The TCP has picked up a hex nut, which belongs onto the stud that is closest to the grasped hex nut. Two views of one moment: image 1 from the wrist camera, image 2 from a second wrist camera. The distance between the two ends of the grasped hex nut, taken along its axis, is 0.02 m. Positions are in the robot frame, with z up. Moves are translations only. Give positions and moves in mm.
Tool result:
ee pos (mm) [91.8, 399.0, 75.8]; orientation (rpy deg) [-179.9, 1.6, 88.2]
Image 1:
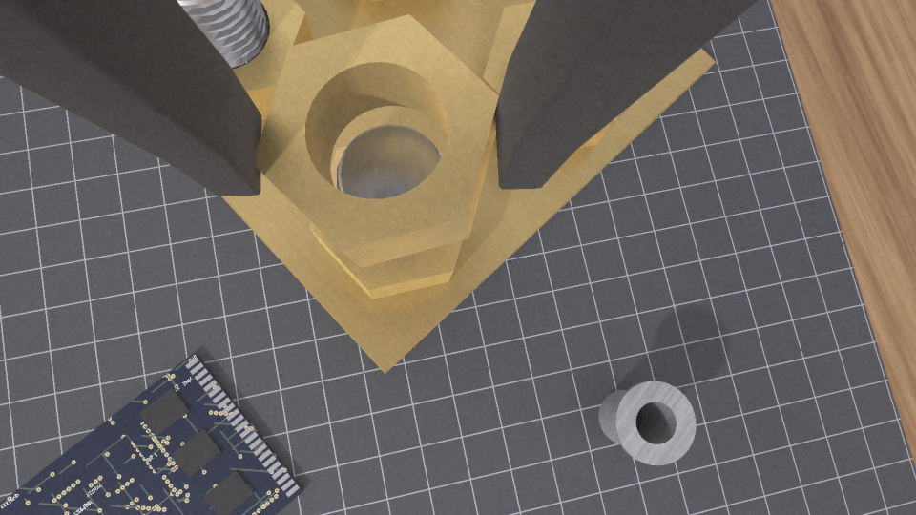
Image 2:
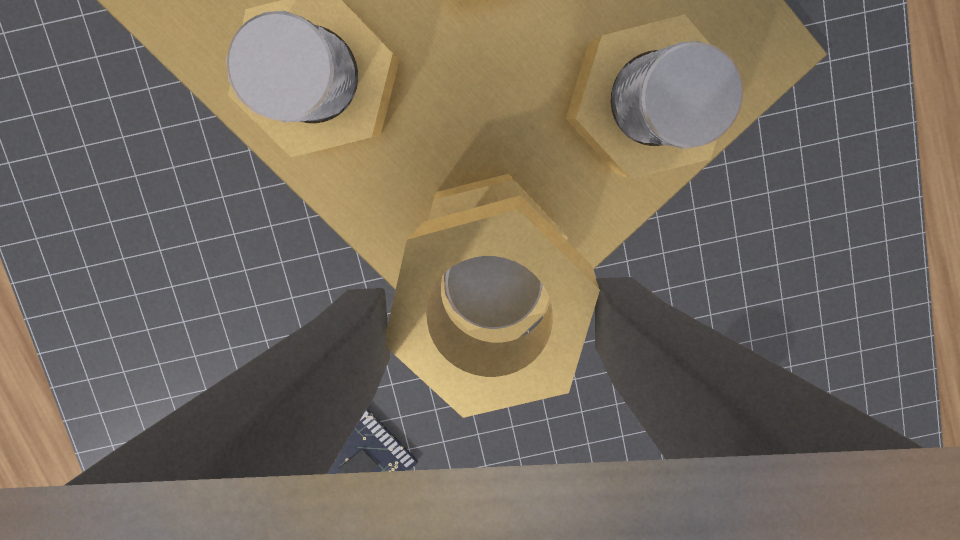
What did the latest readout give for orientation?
[-179.9, 1.6, 88.2]
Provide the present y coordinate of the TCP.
399.0
